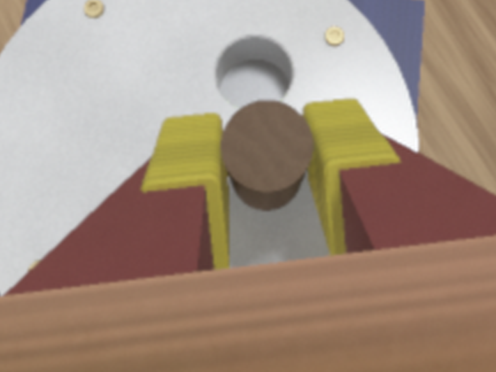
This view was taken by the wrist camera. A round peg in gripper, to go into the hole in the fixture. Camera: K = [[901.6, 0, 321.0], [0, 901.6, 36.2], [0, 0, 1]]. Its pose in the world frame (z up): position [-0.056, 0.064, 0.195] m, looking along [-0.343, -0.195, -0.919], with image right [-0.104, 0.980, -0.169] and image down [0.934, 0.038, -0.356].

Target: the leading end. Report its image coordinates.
(266, 174)

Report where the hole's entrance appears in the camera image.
(254, 72)

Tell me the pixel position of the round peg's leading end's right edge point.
(302, 174)

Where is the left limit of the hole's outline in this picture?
(215, 71)

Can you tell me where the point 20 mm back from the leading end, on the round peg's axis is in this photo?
(266, 161)

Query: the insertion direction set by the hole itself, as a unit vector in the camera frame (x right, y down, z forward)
[-0.05, 0.34, 0.94]

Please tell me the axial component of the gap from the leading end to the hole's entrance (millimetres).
3.3 mm

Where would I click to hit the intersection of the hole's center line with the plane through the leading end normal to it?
(254, 67)

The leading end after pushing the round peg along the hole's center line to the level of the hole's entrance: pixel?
(266, 177)

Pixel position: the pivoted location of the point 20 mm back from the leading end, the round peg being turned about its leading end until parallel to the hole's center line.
(266, 151)

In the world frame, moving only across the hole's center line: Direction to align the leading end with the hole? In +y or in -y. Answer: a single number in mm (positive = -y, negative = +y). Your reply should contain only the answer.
+5.0

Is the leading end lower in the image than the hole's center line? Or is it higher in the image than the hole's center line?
Lower

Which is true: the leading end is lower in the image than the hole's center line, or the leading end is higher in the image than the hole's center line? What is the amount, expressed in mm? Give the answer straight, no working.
Lower, 21.4 mm

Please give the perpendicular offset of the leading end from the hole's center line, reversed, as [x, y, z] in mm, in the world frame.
[-20.9, -5.0, 1.1]

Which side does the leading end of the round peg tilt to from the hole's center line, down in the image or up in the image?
Up

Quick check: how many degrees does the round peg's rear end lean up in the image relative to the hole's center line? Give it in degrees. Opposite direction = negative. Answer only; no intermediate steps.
-5

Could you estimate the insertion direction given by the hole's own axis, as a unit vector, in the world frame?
[0.00, -0.22, -0.98]
